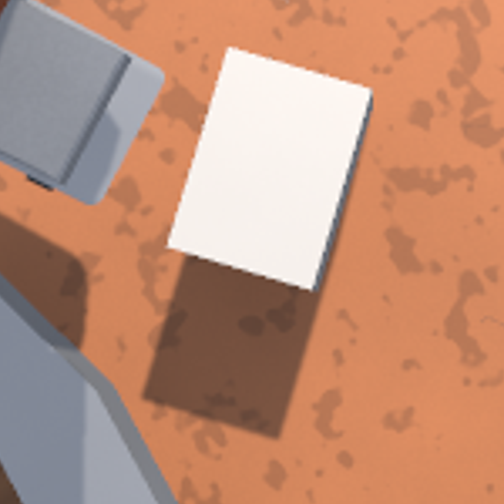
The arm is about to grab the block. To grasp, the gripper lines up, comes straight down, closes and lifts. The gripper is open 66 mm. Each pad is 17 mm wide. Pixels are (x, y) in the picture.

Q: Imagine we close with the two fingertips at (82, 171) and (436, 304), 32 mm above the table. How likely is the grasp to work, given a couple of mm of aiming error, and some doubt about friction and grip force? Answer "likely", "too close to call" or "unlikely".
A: too close to call
